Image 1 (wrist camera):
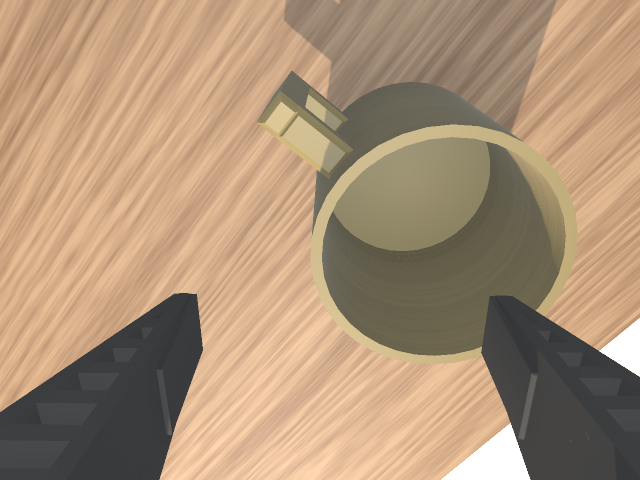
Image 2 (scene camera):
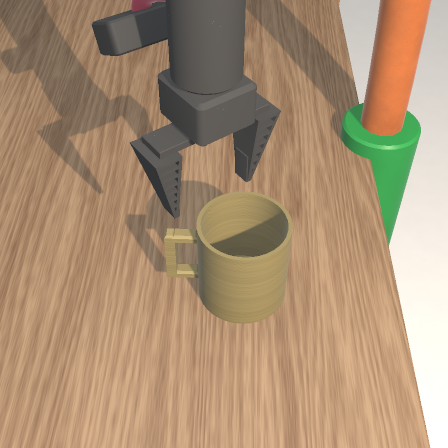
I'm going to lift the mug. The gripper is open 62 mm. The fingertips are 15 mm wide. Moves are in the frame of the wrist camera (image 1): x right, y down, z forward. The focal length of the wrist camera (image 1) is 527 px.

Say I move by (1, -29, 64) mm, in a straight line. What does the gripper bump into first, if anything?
Nothing
